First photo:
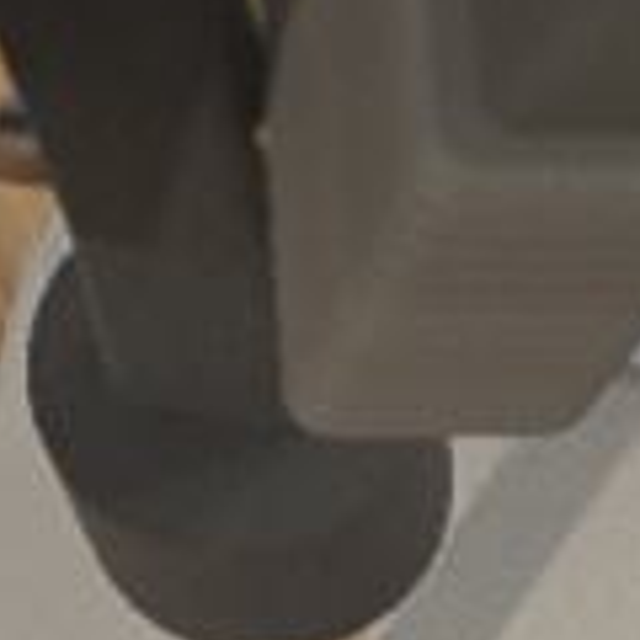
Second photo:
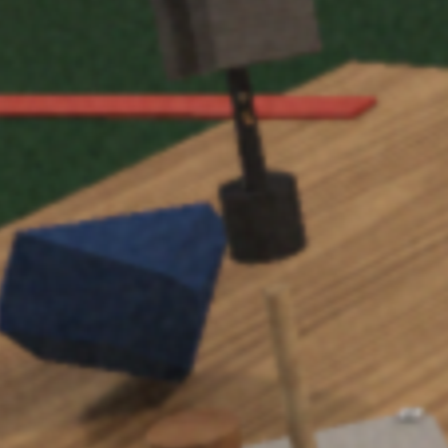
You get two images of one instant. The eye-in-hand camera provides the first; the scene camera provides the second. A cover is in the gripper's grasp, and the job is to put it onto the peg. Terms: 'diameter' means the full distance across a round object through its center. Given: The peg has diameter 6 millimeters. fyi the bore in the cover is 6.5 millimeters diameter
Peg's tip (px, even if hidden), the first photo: (282, 542)
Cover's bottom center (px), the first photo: (264, 479)
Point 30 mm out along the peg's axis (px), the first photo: (210, 311)
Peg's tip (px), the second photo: (275, 289)
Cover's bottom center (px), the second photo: (268, 251)
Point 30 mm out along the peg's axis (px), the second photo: (252, 160)
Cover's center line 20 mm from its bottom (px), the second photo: (253, 165)
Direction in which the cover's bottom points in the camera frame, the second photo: [0.16, 0.95, 0.26]
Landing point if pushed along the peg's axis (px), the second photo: (275, 289)
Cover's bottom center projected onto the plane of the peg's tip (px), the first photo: (283, 540)
